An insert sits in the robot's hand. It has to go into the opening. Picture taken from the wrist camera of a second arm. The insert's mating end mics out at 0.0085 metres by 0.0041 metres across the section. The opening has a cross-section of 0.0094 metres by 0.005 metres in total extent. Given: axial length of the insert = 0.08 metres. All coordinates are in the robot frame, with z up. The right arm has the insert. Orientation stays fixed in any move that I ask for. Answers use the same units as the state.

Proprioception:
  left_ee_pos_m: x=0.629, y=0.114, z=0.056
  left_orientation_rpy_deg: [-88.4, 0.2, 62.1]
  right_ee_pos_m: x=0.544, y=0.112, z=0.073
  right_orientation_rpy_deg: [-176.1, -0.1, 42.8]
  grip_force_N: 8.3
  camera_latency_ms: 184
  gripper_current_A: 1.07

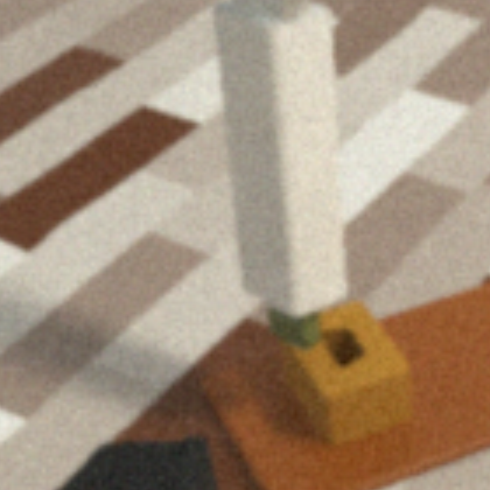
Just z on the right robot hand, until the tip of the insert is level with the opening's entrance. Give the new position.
x=0.544, y=0.112, z=0.068
